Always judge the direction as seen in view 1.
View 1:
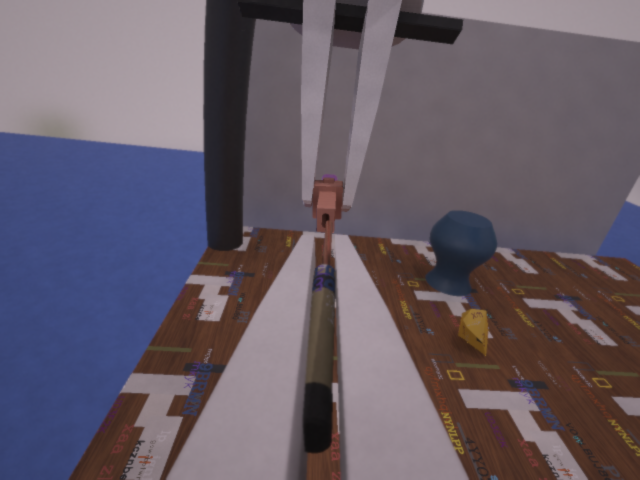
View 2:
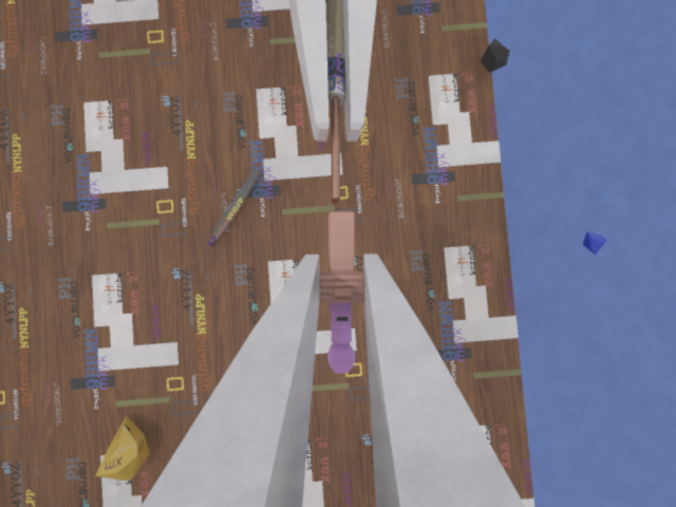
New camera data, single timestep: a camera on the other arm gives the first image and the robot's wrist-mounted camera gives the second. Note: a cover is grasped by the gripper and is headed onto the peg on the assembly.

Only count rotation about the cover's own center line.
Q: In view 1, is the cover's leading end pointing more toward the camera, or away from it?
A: Toward
